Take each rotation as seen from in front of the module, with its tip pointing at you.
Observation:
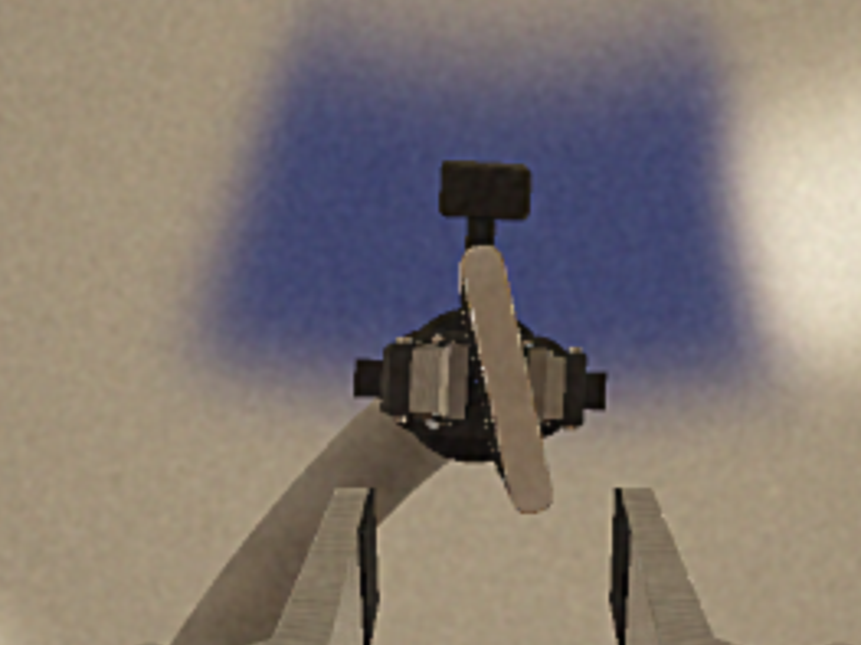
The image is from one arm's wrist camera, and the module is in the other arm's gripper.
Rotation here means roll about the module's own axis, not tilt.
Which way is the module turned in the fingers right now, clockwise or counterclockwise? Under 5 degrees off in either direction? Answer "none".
counterclockwise
